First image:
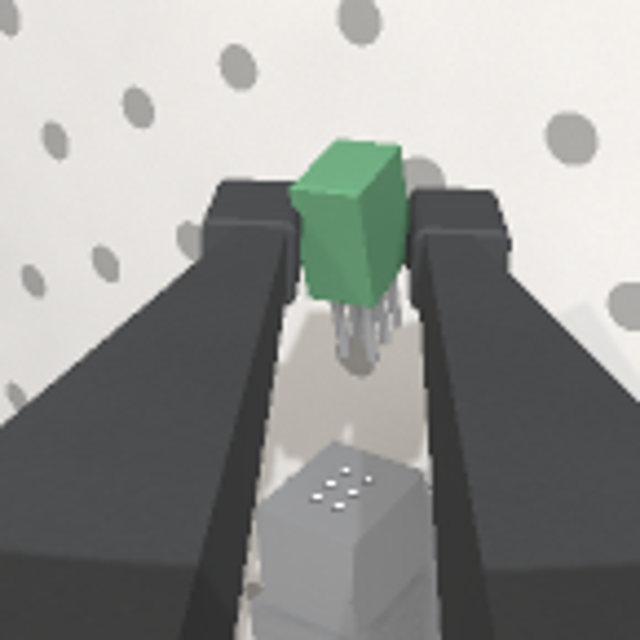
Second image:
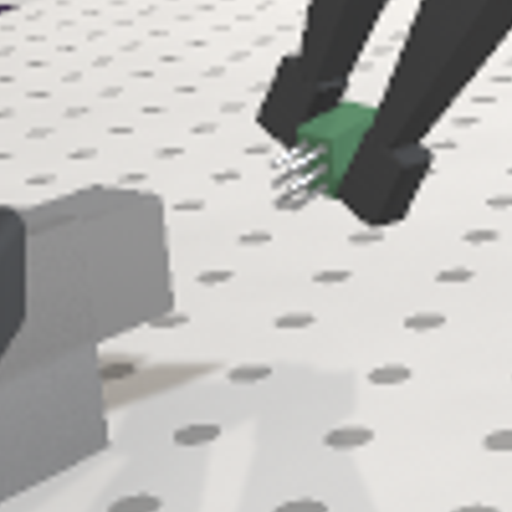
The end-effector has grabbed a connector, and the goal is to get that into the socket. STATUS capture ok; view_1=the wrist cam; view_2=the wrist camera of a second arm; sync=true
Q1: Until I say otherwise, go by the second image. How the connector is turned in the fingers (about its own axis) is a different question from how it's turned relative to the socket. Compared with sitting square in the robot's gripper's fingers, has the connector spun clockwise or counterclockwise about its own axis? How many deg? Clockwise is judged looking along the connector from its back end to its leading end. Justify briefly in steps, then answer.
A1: Across its leading end, its midline runs from [280, 165] to [284, 208]
Square in the fingers, that would run from [287, 169] to [277, 204]
So it's rolled about 23° clockwise
Answer: 23 deg clockwise
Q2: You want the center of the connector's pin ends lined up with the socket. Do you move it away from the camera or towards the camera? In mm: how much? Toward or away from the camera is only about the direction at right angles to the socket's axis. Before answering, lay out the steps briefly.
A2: The second image: leading end at [282, 186], socket at [134, 246]
The first image: leading end at [371, 339], socket at [342, 490]
Let g be the gap along the axis, d the offset away from the second image's camera, and s the offset downward in the second image
s ≈ -0.2 mm
In the second image it looks 26.0 mm out along the axis: 0.78 g - 0.63 d = 26.0
In the first image it looks 17.6 mm out along the axis: 0.79 g + 0.51 d + 0.34 s = 17.6
Solving: g = 27.2 mm, d = -7.5 mm
Answer: 7.5 mm away
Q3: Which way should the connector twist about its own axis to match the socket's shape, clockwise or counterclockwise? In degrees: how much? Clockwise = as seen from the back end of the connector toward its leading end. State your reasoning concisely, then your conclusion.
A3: Across its leading end, its midline runs from [280, 165] to [284, 208]
Matched to the socket, that would run from [277, 164] to [287, 208]
So it's rolled about 8° counterclockwise
Answer: 8 deg clockwise
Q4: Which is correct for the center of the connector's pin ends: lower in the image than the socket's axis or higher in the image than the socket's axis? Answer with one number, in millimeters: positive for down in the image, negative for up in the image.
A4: -0.2
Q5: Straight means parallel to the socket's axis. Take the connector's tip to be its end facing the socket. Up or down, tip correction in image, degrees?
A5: Up 8°
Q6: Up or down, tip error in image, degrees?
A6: Down 8°
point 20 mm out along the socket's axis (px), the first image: [337, 364]
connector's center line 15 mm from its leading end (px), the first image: [355, 231]
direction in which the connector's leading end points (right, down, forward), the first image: [0.12, 0.93, 0.35]
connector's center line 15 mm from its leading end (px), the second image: [337, 151]
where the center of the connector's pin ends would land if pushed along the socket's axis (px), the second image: [163, 233]
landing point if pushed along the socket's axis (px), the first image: [375, 518]
